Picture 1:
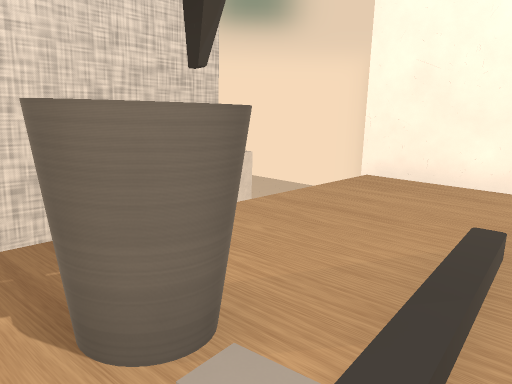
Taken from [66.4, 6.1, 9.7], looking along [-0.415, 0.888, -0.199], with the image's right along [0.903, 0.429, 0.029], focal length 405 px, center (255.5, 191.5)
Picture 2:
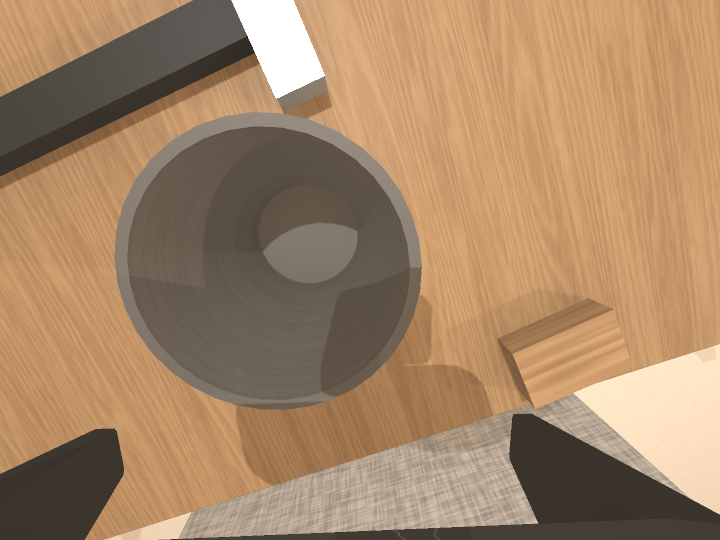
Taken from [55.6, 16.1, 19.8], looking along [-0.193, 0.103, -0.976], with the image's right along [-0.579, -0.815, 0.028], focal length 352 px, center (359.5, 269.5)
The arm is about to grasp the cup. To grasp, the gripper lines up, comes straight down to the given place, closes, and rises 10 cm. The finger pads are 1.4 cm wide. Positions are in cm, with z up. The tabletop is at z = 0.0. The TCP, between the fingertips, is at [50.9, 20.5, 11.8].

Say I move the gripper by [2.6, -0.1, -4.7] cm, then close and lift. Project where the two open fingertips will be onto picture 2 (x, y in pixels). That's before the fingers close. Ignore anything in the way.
[153, 311] and [423, 303]

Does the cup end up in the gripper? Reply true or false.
true

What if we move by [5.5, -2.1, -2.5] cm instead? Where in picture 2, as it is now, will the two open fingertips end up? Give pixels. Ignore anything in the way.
[94, 222] and [441, 214]

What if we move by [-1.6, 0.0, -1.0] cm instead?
[180, 463] and [522, 450]
